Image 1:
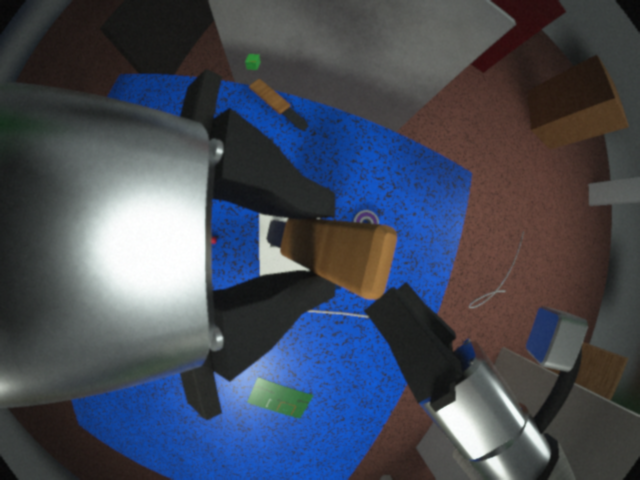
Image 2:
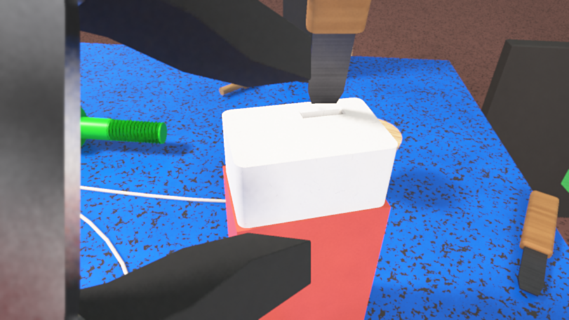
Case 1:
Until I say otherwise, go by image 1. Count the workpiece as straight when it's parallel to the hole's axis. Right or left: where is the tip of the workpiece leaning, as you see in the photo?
left

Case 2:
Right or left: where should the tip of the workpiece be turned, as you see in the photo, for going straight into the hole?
right

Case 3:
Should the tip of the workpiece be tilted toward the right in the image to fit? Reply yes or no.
yes

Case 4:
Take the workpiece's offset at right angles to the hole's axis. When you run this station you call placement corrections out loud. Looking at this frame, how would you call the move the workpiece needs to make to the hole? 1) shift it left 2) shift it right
2

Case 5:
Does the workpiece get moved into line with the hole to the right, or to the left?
right

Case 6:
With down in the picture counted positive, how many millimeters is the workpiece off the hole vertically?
-1.5 mm

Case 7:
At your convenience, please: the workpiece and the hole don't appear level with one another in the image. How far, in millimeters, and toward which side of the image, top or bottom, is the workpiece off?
Toward the top, 1.5 mm

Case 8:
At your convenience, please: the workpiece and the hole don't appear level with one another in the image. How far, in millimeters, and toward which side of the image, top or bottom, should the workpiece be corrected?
Toward the bottom, 1.5 mm

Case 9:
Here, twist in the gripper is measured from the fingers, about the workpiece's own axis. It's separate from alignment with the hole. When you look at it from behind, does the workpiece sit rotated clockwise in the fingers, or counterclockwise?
clockwise

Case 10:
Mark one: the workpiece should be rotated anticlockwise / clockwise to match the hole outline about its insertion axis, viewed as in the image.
anticlockwise

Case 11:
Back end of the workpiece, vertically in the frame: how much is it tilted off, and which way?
5.7°, down

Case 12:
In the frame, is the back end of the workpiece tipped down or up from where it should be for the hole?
down

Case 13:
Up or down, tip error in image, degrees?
Up 5.7°
